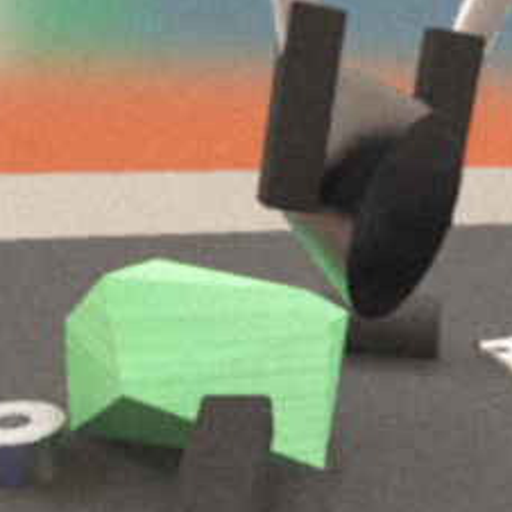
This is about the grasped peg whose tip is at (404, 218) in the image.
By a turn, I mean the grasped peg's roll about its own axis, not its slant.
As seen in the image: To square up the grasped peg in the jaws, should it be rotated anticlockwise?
yes
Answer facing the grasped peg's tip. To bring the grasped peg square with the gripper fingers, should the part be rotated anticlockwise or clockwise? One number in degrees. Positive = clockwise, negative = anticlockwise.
-10.7
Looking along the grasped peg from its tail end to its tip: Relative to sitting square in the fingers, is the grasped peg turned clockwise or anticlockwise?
anticlockwise
